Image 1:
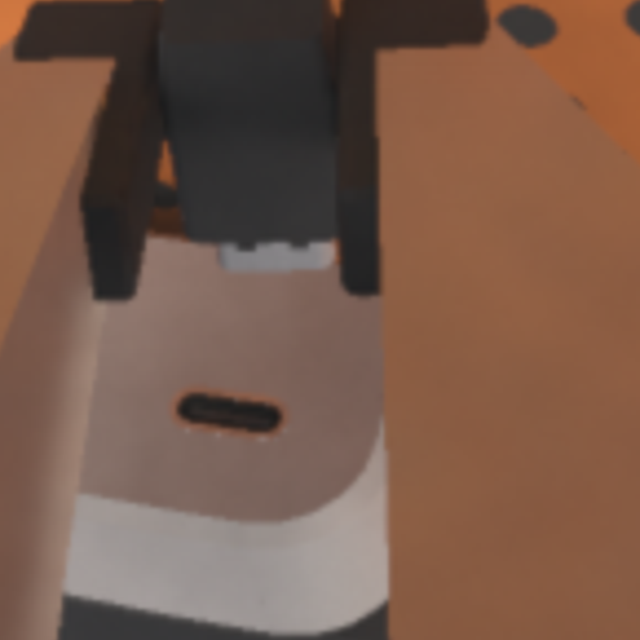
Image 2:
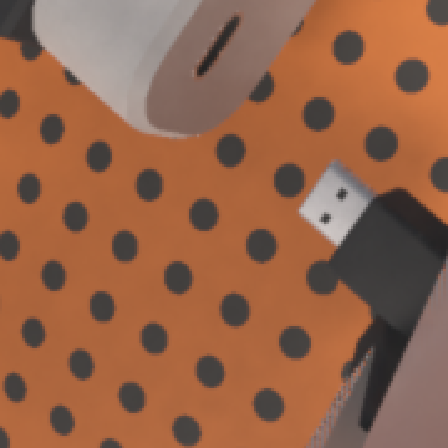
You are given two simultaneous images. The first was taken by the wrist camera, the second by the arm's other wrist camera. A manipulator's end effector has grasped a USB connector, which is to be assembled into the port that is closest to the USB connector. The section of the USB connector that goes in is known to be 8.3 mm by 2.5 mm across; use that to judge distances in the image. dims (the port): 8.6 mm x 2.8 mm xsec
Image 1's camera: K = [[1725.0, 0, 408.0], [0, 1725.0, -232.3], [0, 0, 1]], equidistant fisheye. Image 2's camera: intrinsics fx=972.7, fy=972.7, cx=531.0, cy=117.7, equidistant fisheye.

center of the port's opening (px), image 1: (229, 413)
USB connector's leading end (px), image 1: (276, 258)
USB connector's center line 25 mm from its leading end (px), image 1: (244, 17)
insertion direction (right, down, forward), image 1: [0.09, 0.77, 0.63]
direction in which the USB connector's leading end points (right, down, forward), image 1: [0.02, 0.78, 0.62]
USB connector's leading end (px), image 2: (317, 185)
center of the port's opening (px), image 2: (218, 46)
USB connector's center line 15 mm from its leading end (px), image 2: (415, 271)
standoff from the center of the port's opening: 19.0 mm
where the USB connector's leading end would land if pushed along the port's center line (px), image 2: (200, 91)
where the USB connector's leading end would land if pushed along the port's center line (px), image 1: (311, 392)
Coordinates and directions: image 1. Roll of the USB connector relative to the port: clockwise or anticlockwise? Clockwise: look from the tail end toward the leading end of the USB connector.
anticlockwise
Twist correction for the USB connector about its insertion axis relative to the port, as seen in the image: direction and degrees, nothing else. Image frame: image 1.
clockwise 13°
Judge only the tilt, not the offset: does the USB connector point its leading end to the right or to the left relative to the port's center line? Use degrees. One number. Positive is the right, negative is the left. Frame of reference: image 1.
-4
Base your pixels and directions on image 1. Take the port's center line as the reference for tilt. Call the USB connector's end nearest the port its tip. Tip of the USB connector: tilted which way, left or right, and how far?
4° to the left
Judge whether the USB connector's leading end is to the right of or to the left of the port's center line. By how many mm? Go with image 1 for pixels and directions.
right, 6.7 mm
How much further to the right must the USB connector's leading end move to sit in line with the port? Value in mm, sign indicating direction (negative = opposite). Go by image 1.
-6.7
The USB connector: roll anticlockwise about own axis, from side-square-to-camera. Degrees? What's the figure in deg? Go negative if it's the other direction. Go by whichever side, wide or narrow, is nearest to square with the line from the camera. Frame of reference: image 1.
-7
